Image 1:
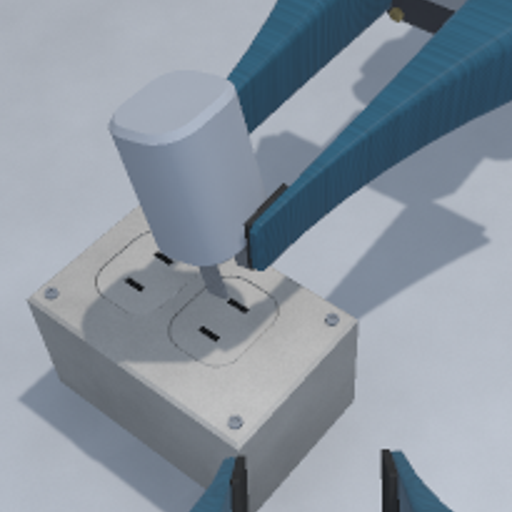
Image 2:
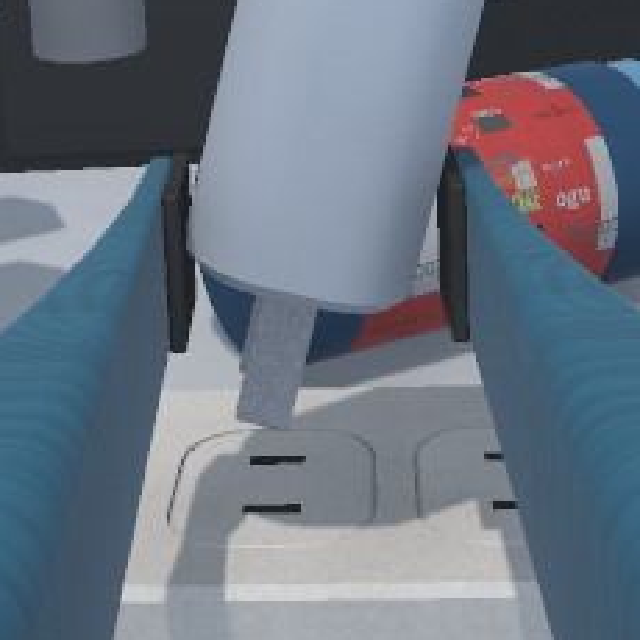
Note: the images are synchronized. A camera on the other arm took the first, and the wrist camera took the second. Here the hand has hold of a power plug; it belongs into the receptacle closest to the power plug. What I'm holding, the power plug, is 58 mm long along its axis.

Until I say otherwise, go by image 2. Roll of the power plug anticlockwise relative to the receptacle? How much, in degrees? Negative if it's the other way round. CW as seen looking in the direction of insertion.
3

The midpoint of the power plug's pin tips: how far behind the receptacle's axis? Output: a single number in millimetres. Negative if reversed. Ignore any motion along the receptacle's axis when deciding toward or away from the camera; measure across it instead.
-4.9

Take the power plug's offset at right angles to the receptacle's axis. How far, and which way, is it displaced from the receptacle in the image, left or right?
1.0 mm left

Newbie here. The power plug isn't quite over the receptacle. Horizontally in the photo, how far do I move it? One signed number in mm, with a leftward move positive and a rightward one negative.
-1.0 mm

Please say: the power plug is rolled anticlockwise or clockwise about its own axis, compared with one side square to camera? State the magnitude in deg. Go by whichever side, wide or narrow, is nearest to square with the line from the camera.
5° anticlockwise

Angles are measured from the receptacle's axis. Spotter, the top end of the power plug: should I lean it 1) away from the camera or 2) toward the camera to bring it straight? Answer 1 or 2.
1

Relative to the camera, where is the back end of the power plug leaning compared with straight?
Toward the camera
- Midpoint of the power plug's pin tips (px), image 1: (233, 281)
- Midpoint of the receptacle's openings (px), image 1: (223, 319)
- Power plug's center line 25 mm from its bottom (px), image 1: (208, 210)
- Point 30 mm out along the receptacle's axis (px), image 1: (214, 251)
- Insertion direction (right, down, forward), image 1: [0.01, 0.57, 0.82]
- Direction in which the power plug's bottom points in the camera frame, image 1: [0.20, 0.69, 0.70]
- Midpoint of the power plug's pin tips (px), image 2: (262, 399)
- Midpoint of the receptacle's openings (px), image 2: (274, 483)
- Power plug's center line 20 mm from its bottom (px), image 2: (299, 242)
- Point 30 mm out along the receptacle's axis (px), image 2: (264, 249)
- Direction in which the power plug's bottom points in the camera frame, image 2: [-0.22, 0.96, 0.17]
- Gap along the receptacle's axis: 13.2 mm
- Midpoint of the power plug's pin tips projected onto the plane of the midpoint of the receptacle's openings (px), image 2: (267, 503)
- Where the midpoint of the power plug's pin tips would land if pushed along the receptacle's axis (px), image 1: (236, 309)
